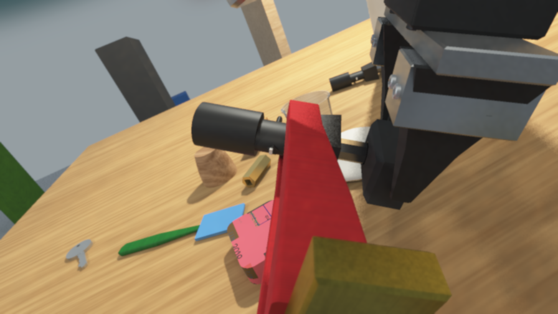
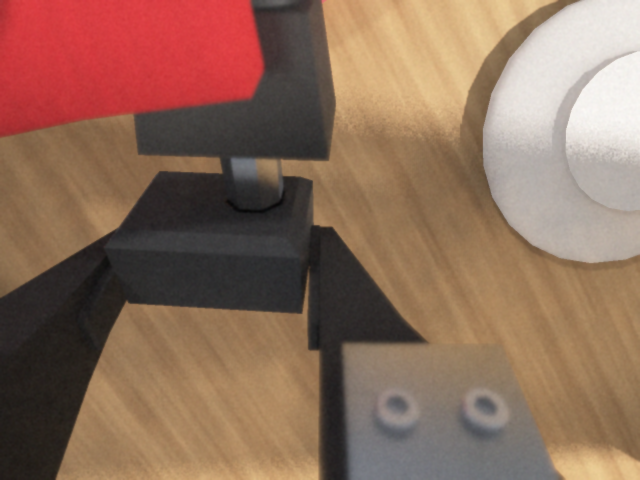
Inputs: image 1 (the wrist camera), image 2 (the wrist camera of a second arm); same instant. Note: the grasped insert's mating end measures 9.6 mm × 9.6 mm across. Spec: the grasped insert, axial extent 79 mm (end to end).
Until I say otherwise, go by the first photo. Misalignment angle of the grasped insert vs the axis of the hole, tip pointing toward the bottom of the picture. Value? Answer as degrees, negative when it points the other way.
0

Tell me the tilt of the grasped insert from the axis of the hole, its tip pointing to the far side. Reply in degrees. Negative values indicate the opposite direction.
0
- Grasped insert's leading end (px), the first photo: (364, 153)
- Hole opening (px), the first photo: (364, 153)
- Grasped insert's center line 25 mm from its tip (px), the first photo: (311, 143)
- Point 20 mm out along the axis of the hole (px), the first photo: (322, 145)
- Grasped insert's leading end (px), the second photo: (255, 194)
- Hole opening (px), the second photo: (255, 195)
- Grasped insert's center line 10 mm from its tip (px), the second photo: (249, 144)
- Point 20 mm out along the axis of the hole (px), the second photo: (242, 85)
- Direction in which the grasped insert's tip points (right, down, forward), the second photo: [0.01, 0.76, 0.65]
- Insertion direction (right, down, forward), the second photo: [0.00, 0.76, 0.65]
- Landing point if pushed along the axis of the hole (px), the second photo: (255, 195)
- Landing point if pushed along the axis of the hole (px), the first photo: (364, 153)
